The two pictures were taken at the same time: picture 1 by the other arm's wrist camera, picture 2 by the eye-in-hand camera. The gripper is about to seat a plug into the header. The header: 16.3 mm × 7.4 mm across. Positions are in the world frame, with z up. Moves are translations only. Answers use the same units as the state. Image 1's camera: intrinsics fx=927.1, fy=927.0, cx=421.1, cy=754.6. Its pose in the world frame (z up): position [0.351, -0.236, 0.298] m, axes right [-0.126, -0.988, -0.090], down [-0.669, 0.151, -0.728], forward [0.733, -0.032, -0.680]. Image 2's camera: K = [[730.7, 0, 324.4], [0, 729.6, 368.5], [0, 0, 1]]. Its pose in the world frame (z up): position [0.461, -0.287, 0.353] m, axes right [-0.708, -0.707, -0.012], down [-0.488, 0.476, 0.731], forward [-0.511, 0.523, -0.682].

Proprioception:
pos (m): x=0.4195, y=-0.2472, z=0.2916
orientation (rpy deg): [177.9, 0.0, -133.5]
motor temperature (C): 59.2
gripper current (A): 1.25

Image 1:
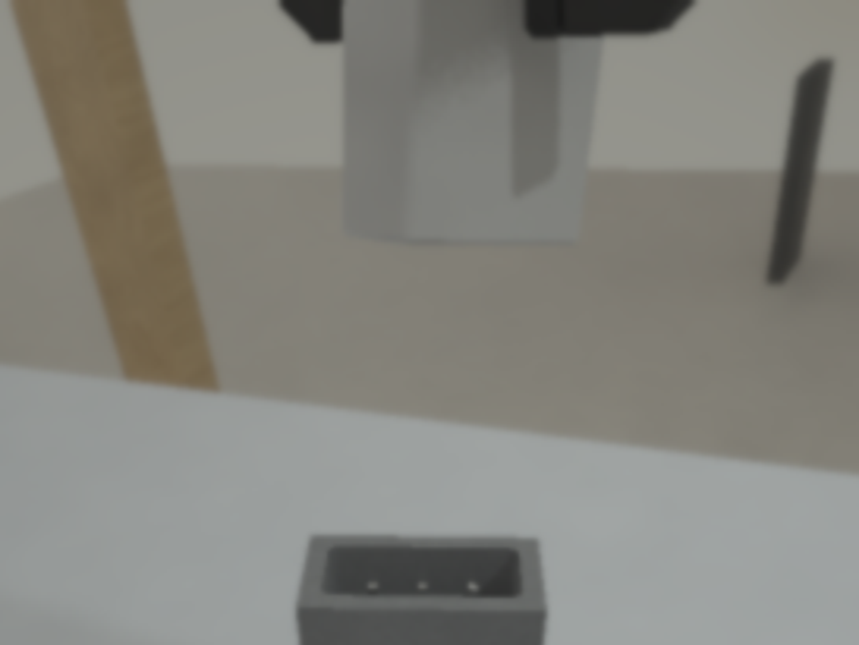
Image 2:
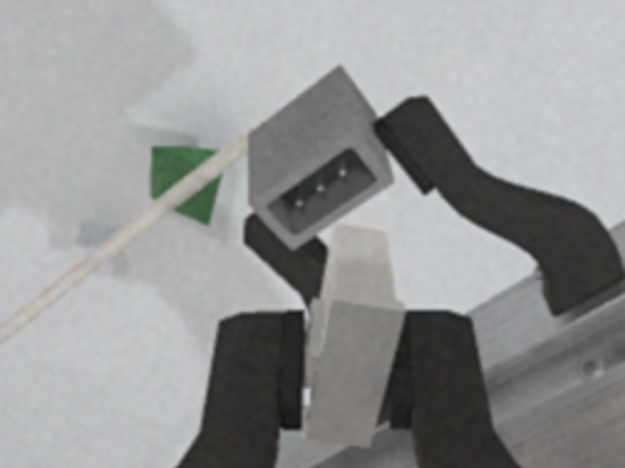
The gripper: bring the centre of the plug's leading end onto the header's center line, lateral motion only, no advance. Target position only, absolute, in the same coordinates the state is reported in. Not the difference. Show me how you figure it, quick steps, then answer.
Now at x=0.4195, y=-0.2472, z=0.2916
Move by x=0.0001, y=0.0027, z=0.0002
x: 0.4195 + 0.0001 = 0.4196
y: -0.2472 + 0.0027 = -0.2445
z: 0.2916 + 0.0002 = 0.2918
So: x=0.4196, y=-0.2445, z=0.2918

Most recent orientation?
[177.9, 0.0, -133.5]

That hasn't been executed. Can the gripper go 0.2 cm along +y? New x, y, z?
x=0.4195, y=-0.2452, z=0.2916
